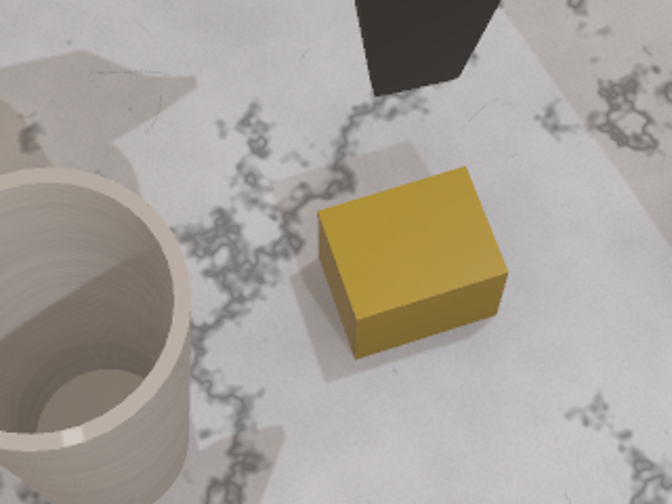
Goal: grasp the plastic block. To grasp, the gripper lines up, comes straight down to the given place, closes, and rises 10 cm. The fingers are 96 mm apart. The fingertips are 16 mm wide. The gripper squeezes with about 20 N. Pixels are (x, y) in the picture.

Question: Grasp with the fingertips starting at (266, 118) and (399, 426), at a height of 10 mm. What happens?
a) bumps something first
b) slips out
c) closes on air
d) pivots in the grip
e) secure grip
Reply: e
